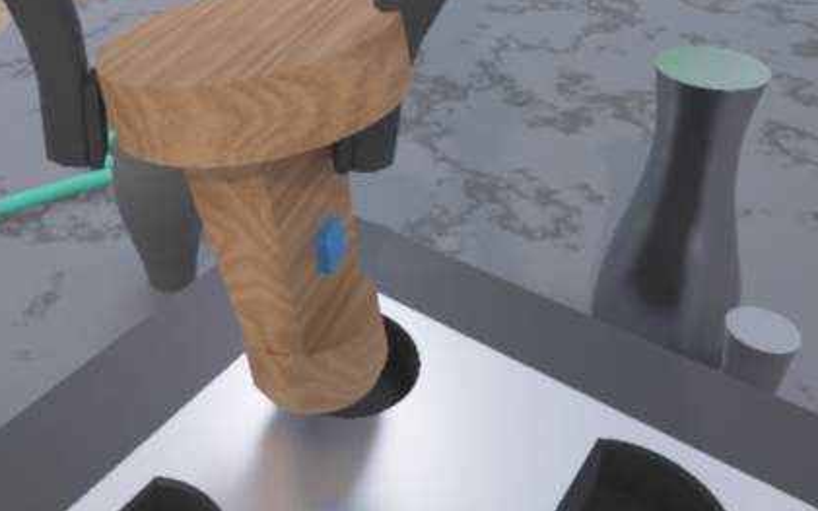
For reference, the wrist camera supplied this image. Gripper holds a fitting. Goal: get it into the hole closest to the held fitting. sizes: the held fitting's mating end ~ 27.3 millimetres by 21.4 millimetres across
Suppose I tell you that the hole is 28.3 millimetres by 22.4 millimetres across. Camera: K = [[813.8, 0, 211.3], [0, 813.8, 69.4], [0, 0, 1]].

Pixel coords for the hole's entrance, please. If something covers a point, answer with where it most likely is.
(343, 356)
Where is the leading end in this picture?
(318, 367)
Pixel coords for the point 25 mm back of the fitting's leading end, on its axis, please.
(294, 256)
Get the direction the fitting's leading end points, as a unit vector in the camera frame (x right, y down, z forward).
[0.21, 0.92, 0.32]
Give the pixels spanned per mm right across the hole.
5.1
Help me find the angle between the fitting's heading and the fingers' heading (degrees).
16.7
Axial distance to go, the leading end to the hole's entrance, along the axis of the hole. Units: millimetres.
3.5 mm
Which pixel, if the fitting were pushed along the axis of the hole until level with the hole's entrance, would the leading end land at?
(318, 381)
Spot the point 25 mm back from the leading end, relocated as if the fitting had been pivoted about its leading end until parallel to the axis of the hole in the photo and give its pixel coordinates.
(314, 264)
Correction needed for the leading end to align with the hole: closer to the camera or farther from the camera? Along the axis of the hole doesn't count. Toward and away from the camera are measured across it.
Farther
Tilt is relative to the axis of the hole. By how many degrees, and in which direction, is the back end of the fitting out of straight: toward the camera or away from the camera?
5.5°, away from the camera
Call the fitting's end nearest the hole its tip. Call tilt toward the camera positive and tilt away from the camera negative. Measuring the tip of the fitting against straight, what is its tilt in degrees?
+5.5°
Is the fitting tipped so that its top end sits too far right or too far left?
left
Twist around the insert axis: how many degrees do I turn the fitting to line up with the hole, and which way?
14.6°, clockwise
